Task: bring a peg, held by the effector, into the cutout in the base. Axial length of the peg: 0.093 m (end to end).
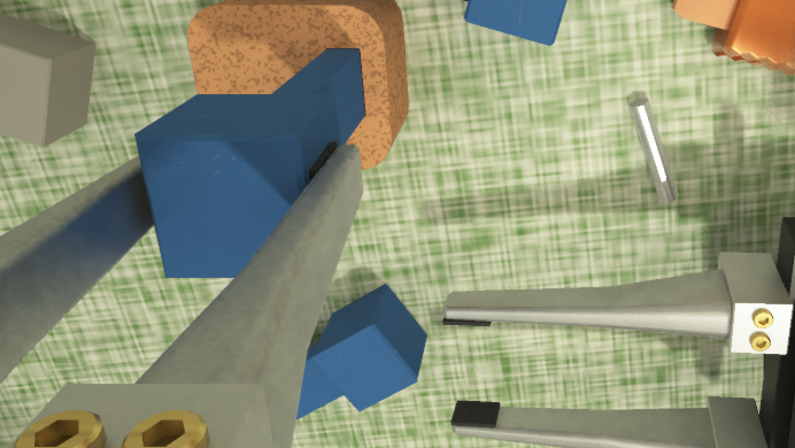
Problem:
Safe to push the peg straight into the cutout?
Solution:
Yes. It's lined up and straight, so slide it straight in.
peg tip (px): (345, 83)
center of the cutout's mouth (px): (345, 83)
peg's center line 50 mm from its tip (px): (296, 136)
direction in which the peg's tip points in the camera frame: [0.00, -0.38, 0.92]
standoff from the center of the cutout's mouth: 0 mm
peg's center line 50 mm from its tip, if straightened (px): (297, 137)
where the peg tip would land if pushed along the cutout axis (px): (345, 83)
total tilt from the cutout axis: 0°
